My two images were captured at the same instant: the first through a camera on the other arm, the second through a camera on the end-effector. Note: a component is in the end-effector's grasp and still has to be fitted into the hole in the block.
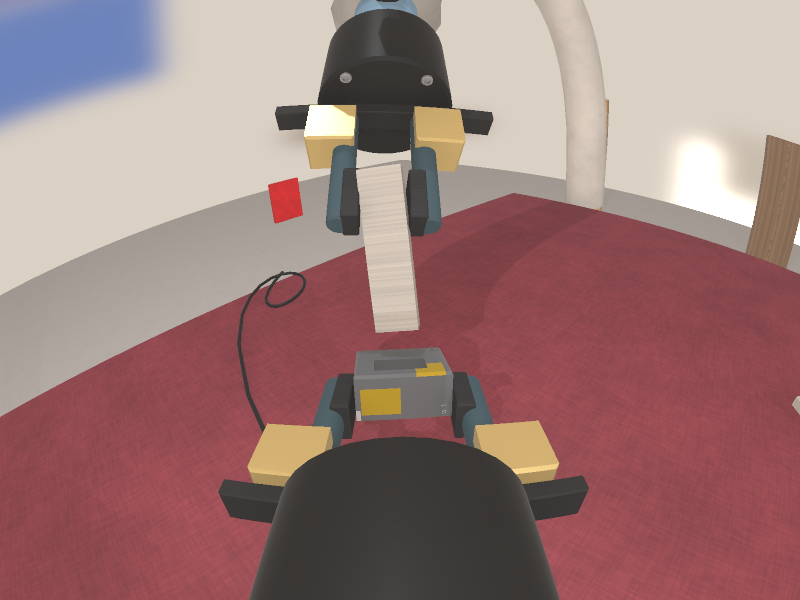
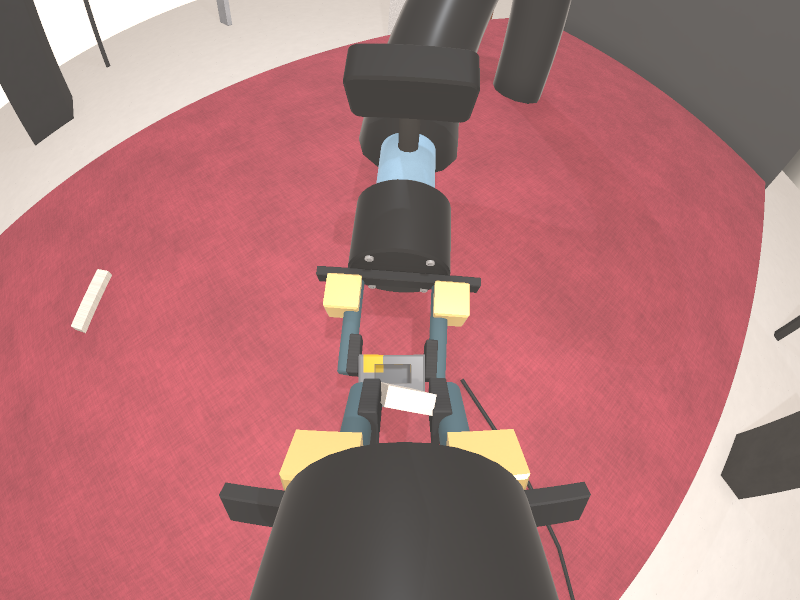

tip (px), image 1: (398, 328)
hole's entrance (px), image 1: (400, 364)
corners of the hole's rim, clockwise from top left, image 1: (374, 360), (423, 358), (427, 367), (374, 370)
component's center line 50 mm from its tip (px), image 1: (383, 197)
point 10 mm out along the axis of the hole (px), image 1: (399, 338)
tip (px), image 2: (392, 391)
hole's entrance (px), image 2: (392, 373)
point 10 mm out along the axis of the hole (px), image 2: (393, 373)
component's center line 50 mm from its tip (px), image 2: (406, 398)
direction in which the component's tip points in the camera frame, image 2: [-0.12, 0.20, 0.97]
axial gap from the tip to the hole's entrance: 11.2 mm
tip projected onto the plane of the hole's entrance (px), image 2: (392, 390)
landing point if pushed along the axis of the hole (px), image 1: (398, 355)

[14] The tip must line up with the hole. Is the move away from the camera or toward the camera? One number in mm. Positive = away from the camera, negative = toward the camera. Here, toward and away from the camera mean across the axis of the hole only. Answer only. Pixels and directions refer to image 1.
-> -9.1

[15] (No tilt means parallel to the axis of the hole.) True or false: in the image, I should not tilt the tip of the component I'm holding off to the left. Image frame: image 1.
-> False

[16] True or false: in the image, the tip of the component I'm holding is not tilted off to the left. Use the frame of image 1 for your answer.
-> True

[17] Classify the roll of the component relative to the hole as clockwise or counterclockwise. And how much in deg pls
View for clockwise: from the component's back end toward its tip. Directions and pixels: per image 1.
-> clockwise, 12°

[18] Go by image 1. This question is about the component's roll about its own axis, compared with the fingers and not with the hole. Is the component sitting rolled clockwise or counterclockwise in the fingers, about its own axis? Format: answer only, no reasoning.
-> clockwise
